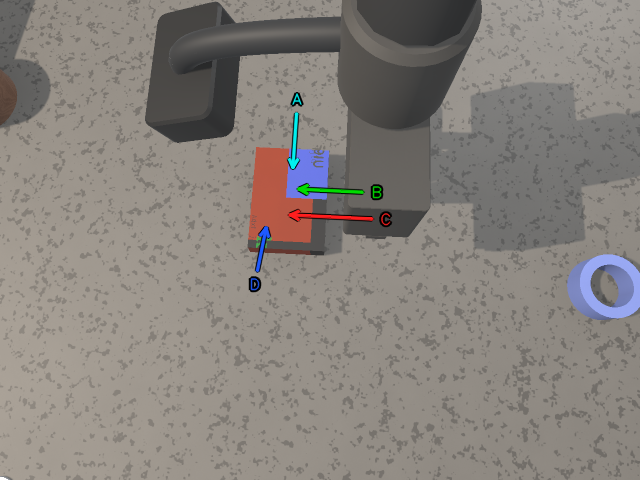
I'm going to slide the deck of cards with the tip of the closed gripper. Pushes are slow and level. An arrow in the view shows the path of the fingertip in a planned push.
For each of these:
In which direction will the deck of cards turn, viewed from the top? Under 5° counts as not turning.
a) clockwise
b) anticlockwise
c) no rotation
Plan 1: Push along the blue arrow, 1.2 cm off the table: a
